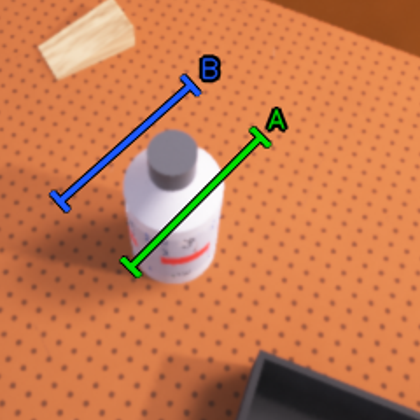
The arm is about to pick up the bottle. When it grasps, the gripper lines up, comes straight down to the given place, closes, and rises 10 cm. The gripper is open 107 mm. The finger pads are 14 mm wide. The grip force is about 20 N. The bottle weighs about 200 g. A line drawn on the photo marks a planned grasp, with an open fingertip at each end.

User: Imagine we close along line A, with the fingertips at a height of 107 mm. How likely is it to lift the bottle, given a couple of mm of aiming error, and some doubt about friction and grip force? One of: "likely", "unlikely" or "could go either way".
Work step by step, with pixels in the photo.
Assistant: Open fingertips: (130, 267) and (260, 137)
Way in: clear.
The fingers overlap it by 3 mm from their tips.
They meet a corner or a slope.
That's too steep for friction to hold.
Answer: unlikely
